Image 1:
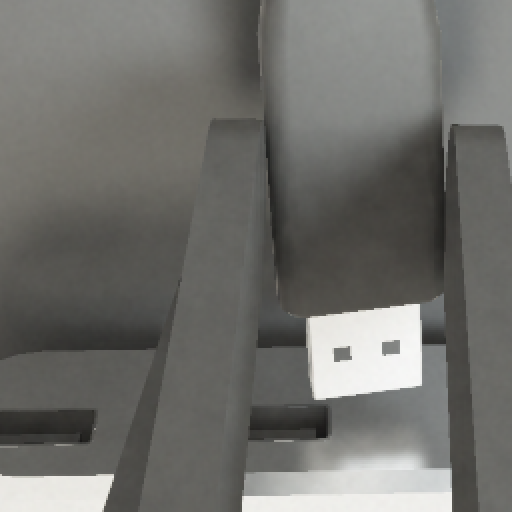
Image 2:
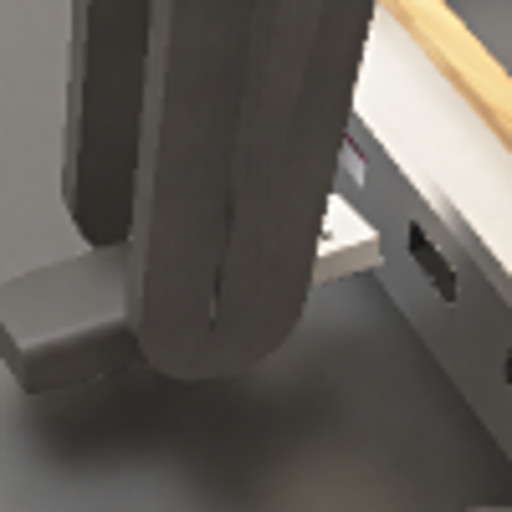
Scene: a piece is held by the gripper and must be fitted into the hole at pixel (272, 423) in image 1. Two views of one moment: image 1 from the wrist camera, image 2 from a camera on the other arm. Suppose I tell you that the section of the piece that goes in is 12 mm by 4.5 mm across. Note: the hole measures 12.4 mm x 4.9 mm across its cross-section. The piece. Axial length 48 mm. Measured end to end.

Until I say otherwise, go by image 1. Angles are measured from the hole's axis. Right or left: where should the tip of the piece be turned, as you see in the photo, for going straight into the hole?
left

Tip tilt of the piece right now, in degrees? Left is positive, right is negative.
-2.2°

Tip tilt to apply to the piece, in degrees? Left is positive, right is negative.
+2.2°

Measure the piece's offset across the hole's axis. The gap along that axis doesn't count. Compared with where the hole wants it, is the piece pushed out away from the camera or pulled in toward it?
Pushed out

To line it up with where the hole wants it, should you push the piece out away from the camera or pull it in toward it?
Pull in

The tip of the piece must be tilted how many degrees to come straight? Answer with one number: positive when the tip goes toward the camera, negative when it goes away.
-6.1°

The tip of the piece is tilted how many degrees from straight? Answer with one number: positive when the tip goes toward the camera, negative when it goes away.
+6.1°

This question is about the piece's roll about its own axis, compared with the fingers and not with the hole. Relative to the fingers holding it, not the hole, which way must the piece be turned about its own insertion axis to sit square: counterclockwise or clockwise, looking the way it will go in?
Clockwise

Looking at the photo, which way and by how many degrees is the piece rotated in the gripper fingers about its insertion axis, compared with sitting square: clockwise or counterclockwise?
counterclockwise, 9.2°

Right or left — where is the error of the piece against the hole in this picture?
Right

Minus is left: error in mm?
10.3 mm

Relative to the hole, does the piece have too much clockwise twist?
No.

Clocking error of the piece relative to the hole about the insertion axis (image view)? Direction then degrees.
CCW 7.7 deg
